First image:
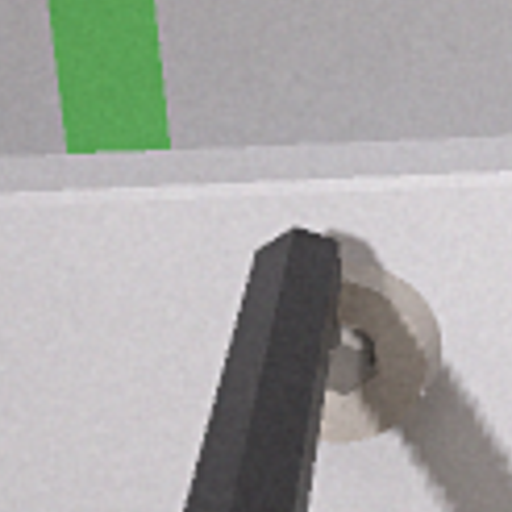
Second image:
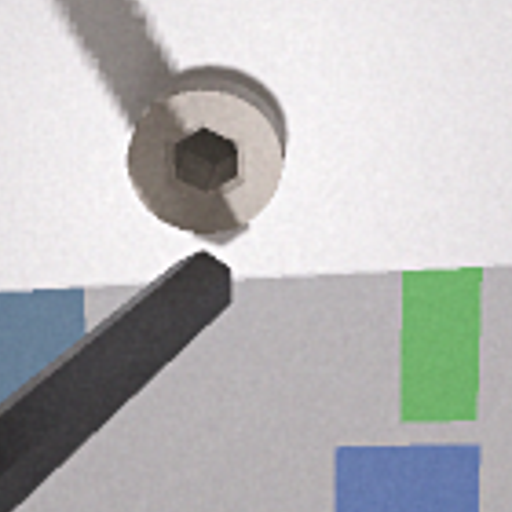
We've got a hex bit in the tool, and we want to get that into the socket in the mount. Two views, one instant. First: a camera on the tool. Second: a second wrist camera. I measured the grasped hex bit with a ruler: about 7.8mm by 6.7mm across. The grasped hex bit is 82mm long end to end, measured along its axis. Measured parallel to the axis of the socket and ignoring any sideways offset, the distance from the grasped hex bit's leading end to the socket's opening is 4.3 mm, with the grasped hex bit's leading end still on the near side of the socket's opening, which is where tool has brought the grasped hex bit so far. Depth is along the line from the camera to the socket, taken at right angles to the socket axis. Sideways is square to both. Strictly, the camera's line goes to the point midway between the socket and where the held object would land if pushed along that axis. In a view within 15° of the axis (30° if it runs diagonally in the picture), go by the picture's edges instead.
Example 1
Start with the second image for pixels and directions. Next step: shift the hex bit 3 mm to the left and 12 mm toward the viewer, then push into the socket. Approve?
No. Swing the hex bit's back end 20° to the right, pivoting on its tip. Then make that move, and slide it straight in.
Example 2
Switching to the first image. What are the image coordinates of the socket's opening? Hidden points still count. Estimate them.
(334, 362)
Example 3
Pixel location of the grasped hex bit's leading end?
(300, 262)
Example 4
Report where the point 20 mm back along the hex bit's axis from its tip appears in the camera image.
(278, 364)
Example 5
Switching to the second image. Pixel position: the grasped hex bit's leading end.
(206, 280)
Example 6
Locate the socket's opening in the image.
(205, 163)
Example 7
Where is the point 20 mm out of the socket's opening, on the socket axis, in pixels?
(182, 241)
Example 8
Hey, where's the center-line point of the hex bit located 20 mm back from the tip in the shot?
(115, 359)
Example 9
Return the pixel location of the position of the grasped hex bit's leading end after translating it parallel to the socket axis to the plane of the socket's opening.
(210, 262)
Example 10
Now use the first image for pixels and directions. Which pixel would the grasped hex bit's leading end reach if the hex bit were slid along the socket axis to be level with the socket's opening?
(320, 245)
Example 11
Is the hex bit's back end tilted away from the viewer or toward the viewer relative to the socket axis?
toward
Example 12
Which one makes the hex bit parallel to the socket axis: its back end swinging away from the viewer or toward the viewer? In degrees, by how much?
12° away
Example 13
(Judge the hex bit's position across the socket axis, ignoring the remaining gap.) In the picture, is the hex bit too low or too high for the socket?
It's too high in the picture.
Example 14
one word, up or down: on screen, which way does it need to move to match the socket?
down
